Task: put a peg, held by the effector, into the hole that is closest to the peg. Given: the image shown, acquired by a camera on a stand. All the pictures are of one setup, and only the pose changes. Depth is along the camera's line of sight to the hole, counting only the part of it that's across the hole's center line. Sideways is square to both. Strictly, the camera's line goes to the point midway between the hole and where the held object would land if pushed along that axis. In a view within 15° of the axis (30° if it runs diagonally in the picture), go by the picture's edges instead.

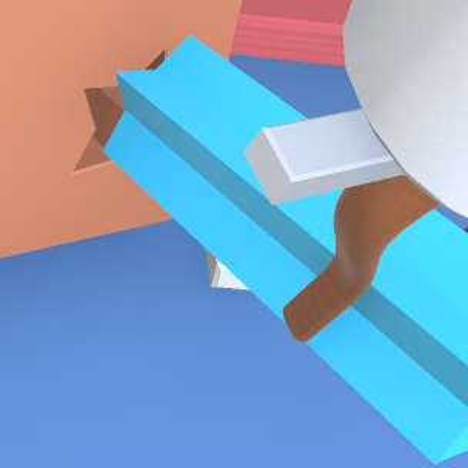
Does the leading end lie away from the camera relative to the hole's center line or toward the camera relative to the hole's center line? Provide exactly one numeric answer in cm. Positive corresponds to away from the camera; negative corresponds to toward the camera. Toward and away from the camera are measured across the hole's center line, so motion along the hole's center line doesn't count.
-0.3

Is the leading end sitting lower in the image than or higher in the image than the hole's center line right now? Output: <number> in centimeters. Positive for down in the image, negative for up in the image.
-0.8

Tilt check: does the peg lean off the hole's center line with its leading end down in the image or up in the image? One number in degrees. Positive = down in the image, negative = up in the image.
0

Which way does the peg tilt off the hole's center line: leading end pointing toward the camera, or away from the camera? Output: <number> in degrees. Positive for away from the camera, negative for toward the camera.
0

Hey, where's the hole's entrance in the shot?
(133, 122)

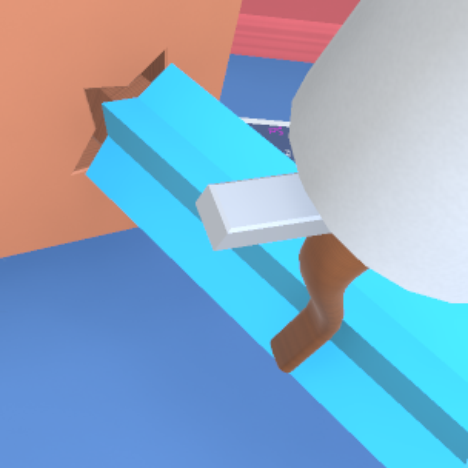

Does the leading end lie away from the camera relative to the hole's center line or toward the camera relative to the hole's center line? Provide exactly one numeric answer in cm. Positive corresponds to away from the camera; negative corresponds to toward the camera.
0.0

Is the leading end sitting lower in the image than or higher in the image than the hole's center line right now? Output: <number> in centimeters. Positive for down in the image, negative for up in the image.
0.0

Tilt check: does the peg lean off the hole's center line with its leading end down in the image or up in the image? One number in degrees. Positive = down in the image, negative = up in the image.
0

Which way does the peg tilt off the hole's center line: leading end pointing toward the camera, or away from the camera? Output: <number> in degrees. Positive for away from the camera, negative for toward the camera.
-9

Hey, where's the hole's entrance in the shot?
(133, 122)

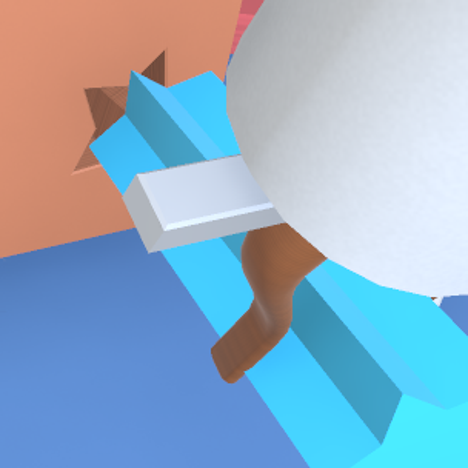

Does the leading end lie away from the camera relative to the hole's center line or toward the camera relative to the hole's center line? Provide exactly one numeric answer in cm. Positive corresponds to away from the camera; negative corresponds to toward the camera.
-0.3

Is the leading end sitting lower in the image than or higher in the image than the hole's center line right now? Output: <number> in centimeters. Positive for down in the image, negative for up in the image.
-0.3

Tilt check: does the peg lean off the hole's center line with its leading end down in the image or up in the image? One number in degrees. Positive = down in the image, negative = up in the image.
-6

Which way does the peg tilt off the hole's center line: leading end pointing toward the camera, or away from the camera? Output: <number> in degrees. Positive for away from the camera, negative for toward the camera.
8

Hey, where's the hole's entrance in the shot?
(133, 122)

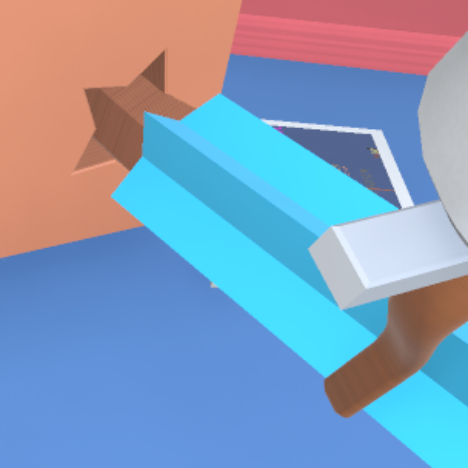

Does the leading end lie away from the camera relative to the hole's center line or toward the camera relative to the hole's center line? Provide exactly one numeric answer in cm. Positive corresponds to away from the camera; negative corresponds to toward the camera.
-0.7

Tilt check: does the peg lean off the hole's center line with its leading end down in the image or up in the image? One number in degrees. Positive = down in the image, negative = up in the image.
3

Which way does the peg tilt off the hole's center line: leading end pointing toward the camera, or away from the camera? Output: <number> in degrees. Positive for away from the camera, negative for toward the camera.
-1

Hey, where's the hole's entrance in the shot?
(133, 122)

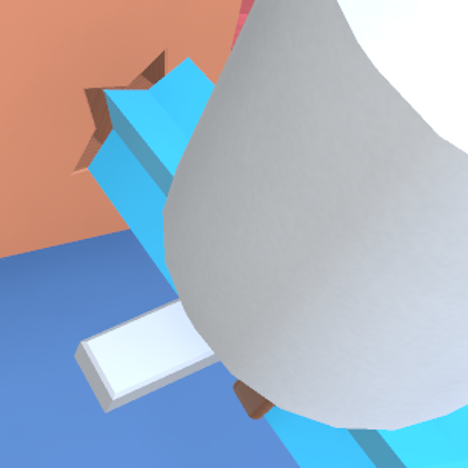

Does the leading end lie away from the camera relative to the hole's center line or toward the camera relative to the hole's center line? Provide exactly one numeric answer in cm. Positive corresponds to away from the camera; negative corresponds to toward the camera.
-1.1

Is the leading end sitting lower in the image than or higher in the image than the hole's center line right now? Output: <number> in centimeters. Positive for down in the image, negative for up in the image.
-0.2

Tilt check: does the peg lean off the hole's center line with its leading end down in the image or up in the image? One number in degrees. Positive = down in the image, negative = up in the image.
-6

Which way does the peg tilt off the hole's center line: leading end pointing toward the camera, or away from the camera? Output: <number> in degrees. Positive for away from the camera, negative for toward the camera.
2

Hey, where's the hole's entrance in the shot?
(133, 122)
